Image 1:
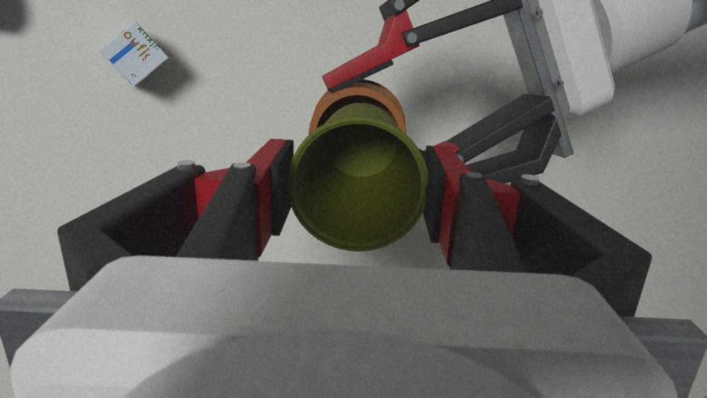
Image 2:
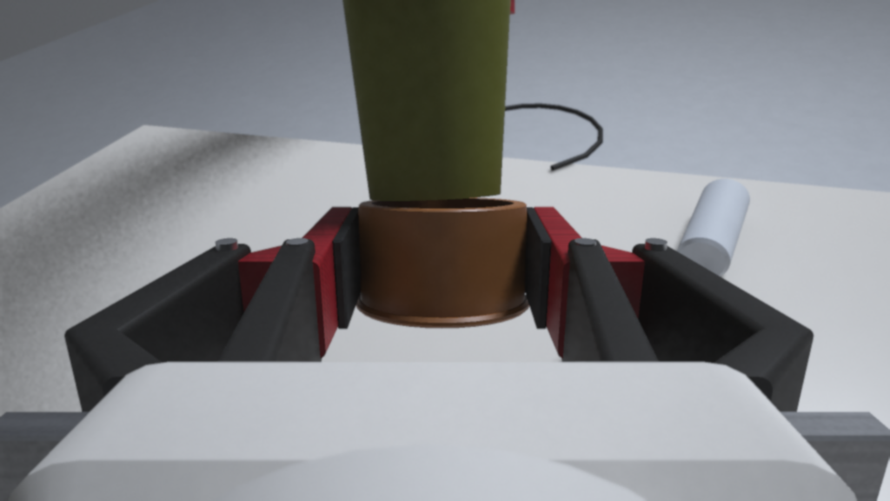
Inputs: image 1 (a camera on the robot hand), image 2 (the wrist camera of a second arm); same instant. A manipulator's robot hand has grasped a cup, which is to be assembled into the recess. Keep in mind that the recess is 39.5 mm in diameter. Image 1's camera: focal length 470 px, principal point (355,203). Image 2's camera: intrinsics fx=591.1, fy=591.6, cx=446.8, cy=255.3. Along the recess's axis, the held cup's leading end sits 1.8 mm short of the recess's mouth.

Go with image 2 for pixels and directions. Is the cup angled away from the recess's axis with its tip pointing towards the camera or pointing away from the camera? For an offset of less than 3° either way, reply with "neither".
neither
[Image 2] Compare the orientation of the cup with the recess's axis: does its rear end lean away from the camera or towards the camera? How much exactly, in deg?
1° away
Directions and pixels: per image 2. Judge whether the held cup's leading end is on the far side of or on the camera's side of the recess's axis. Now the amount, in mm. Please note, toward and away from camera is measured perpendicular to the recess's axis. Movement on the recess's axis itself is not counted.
0.9 mm to the camera's side
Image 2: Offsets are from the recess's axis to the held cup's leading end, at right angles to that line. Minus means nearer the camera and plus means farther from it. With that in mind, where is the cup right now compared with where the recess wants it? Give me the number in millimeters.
-0.9 mm
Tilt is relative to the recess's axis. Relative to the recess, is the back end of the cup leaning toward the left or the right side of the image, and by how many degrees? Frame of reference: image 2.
Toward the left side, 2 degrees
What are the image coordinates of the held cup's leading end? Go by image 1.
(360,141)
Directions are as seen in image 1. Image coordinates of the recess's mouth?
(357,137)
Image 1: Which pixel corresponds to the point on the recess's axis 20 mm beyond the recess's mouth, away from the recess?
(356,146)
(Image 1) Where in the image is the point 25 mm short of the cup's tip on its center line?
(359,156)
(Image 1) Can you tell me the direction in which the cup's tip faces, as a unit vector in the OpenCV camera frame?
[0.03, -0.37, 0.93]
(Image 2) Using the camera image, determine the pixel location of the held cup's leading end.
(435,196)
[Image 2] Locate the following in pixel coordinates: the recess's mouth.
(442,202)
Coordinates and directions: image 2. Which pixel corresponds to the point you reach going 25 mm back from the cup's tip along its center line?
(431,103)
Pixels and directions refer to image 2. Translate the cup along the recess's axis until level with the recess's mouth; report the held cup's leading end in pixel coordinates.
(435,202)
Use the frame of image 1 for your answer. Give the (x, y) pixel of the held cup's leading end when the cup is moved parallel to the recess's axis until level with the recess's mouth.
(360,140)
